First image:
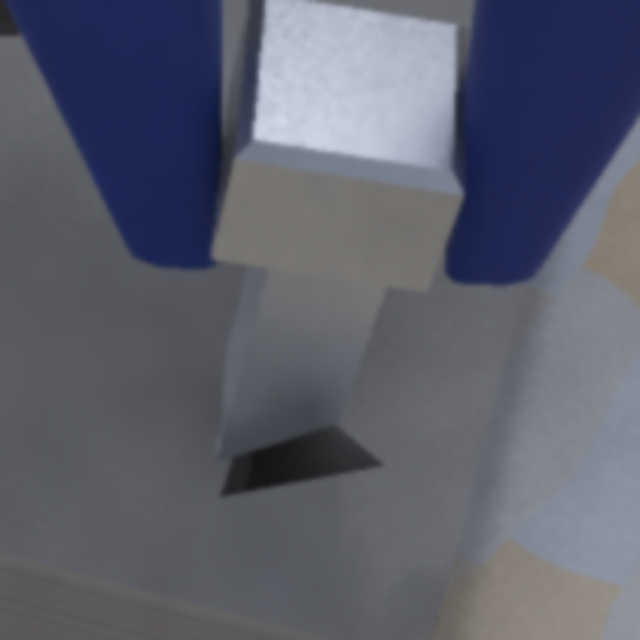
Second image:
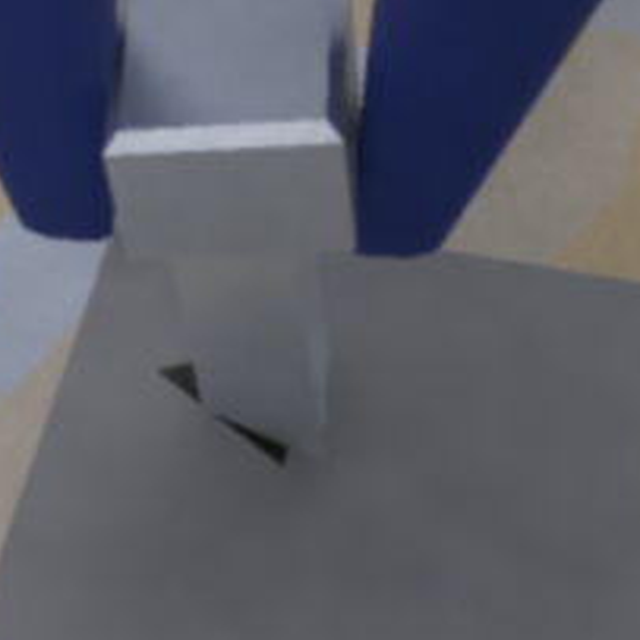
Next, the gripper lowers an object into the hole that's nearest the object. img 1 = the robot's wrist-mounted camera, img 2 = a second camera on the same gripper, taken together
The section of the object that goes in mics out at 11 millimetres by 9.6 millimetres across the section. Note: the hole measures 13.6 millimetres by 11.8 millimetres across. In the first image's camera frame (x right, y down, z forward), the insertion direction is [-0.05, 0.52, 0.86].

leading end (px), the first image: [260, 411]
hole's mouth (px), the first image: [289, 441]
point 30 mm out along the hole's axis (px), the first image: [324, 192]
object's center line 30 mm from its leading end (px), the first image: [333, 164]
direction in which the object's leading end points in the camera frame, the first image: [-0.15, 0.50, 0.85]
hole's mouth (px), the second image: [253, 387]
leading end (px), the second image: [284, 404]
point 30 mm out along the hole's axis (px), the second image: [248, 123]
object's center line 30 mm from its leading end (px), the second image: [240, 139]
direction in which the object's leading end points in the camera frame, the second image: [0.16, 0.53, 0.83]
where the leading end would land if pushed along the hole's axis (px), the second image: [284, 410]
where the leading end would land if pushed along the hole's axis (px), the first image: [260, 417]

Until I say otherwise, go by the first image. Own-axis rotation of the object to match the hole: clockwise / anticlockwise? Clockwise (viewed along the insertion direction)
clockwise

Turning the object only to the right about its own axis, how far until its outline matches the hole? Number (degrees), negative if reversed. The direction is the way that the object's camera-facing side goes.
-11

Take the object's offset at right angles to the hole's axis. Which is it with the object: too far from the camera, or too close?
Too far from the camera, 2.0 mm.

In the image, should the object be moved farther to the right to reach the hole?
Yes

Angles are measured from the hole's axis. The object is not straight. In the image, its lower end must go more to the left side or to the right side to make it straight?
right

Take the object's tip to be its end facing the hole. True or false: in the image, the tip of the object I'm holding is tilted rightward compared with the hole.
False
